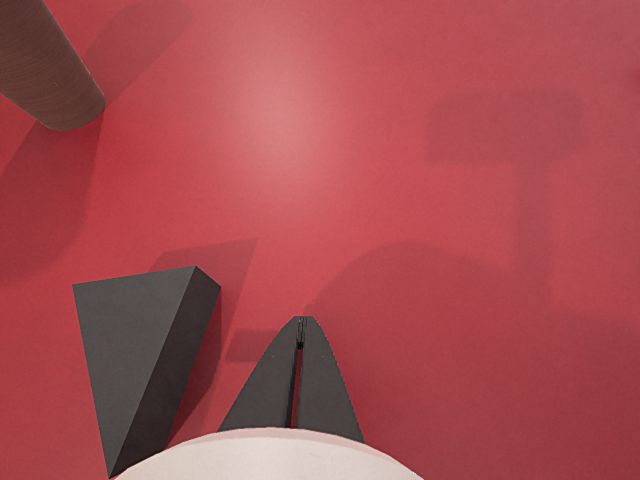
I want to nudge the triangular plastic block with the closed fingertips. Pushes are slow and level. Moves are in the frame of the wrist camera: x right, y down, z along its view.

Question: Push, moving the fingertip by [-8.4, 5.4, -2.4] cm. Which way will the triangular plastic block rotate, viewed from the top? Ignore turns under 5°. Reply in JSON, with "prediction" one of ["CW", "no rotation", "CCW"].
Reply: {"prediction": "CW"}
